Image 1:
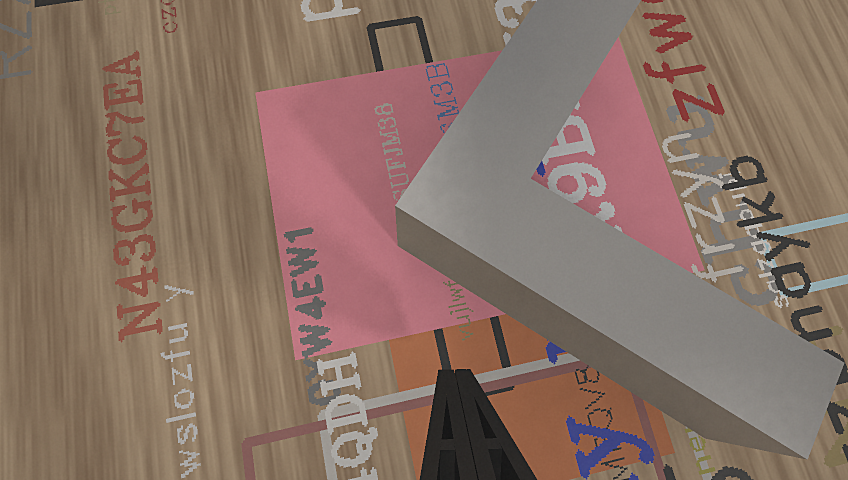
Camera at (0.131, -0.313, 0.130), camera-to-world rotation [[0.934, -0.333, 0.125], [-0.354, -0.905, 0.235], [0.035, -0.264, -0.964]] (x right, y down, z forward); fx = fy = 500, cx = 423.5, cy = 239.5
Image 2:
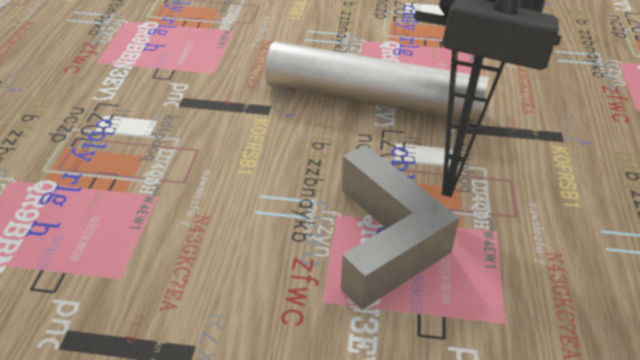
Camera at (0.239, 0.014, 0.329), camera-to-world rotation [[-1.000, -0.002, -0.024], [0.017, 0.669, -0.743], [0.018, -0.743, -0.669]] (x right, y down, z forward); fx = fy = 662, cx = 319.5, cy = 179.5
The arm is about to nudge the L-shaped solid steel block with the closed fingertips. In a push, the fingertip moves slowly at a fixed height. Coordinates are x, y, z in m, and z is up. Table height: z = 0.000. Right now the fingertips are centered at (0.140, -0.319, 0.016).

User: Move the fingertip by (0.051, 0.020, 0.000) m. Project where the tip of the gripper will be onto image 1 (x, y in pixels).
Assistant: (619, 227)

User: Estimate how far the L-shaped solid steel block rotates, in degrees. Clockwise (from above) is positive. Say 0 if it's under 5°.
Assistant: -23
